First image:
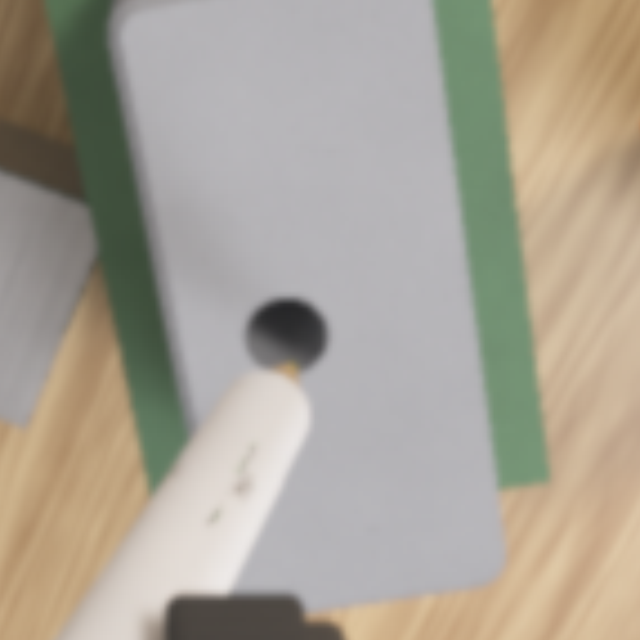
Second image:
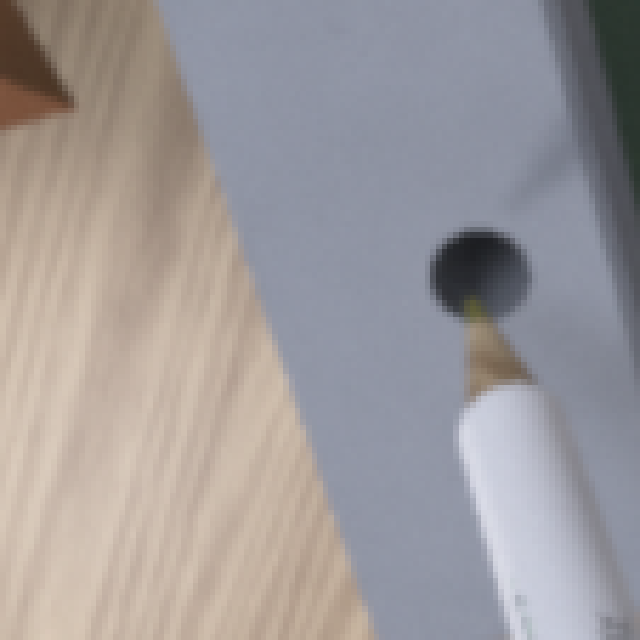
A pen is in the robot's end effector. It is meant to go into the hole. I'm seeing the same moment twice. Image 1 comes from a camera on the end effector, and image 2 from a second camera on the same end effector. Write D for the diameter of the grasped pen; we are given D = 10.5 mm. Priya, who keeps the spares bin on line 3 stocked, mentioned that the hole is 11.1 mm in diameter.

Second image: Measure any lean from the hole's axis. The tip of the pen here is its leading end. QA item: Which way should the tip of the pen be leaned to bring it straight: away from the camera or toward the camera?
The tip should be leaned 7° away from the camera.
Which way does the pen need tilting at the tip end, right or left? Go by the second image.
Right
